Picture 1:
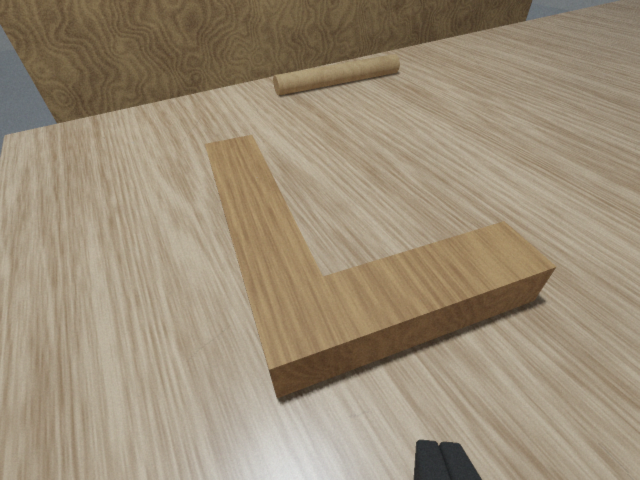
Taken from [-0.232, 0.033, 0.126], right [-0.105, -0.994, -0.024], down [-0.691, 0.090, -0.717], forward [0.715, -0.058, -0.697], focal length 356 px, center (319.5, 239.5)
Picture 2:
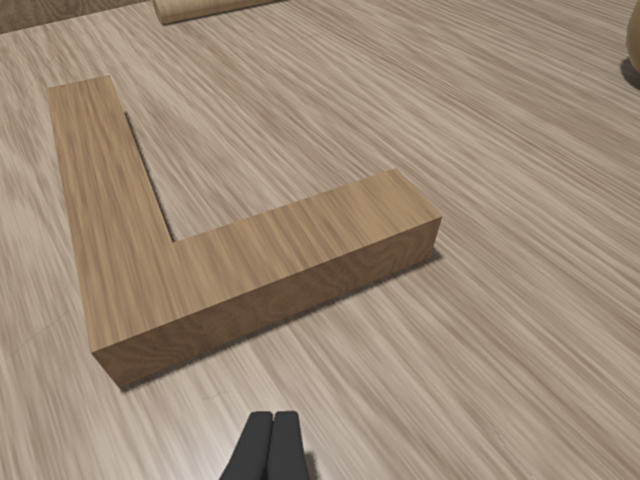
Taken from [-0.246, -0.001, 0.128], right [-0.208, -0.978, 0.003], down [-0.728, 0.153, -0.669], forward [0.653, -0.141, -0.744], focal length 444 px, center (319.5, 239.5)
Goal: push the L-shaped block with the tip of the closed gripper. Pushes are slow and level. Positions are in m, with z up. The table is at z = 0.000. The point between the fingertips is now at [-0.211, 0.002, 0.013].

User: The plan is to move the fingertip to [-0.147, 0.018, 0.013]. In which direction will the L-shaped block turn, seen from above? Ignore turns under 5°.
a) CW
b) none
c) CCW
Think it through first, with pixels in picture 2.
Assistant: The push goes from [275, 450] to [200, 262].
In picture 2, it goes mostly up.
The center of mass is at [179, 213]. Projected to the push's height, it's at [178, 208].
The push's line passes through the center of mass.
Pushing up, through the center of mass, slides it with almost no turn.
Answer: b
